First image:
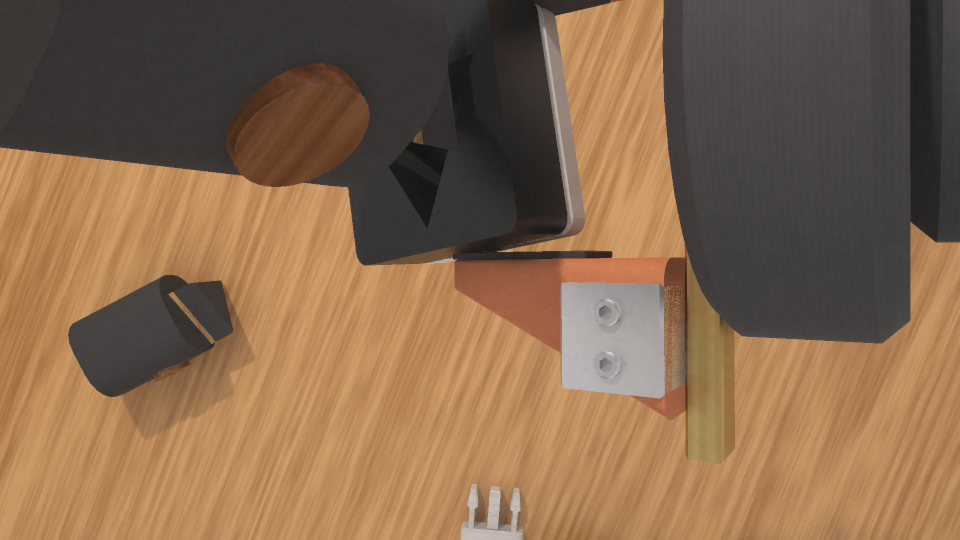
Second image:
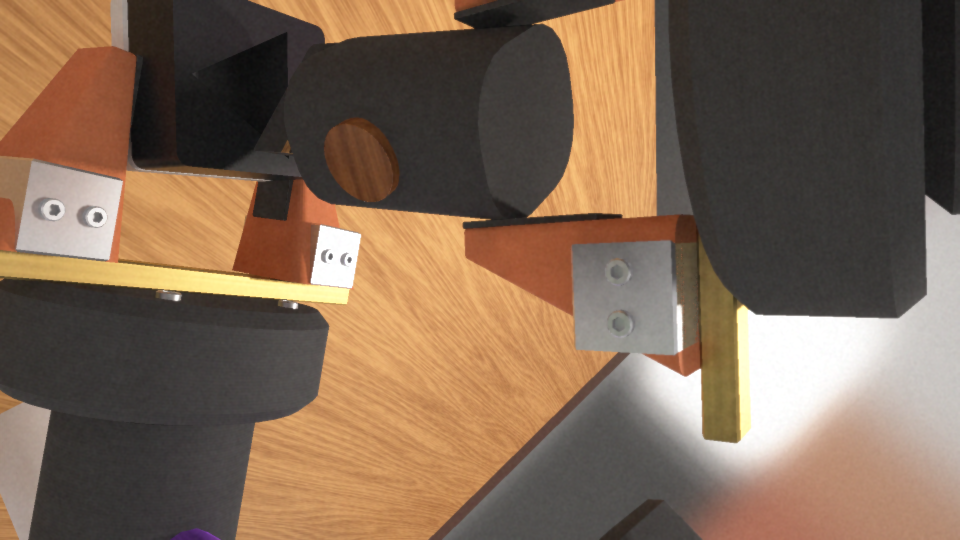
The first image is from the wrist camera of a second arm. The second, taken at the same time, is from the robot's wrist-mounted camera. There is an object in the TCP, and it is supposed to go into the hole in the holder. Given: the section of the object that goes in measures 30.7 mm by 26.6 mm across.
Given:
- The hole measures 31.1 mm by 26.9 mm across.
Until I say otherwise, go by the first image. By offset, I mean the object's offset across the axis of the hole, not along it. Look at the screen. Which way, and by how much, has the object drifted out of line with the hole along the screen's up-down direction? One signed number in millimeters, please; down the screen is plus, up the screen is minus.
-9 mm

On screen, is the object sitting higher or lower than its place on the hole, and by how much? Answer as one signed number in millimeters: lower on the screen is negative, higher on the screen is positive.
+9 mm

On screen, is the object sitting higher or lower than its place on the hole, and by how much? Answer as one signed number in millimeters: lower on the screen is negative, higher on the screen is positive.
+9 mm

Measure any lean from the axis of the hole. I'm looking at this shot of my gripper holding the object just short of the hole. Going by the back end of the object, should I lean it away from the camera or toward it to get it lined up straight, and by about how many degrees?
Away from the camera, 5°

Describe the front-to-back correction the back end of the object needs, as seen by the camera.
Leaning away from the camera

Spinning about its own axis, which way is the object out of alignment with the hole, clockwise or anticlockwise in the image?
It's out anticlockwise.

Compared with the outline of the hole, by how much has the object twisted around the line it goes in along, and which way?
Anticlockwise, 29°.

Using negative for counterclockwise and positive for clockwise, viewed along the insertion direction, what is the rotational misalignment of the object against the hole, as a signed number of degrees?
-29°

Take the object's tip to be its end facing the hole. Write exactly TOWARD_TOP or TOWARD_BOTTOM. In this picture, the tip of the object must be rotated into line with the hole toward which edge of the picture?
TOWARD_TOP

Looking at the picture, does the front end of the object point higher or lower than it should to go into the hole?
lower

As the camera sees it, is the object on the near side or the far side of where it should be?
the near side

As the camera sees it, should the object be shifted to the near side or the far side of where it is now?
the far side

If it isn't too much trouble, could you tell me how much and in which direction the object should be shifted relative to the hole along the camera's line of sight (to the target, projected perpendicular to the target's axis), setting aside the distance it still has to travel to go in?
3 mm away from the camera
